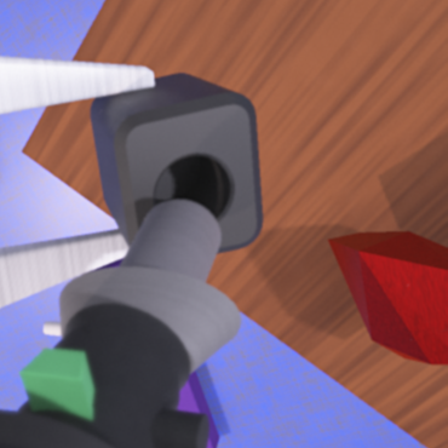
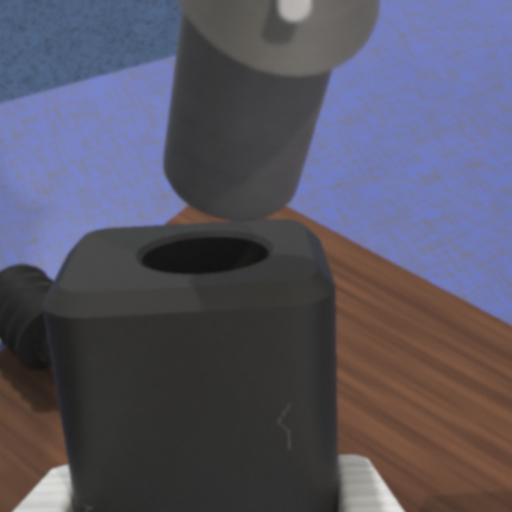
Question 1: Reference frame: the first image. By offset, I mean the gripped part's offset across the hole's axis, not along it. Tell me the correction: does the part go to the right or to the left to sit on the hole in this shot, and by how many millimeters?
To the right, 4.0 millimeters
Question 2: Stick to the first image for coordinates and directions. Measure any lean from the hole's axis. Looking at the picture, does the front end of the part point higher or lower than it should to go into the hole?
higher
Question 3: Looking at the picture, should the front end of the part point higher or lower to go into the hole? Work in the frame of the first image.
lower
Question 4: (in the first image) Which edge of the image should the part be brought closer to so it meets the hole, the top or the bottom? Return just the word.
top
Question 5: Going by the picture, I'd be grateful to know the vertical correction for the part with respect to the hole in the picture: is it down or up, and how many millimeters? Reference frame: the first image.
Up, 4.3 mm
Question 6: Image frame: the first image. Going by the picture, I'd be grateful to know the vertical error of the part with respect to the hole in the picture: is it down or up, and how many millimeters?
Down, 4.3 mm
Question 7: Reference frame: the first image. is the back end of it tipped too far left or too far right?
left
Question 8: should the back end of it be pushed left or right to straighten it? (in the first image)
right
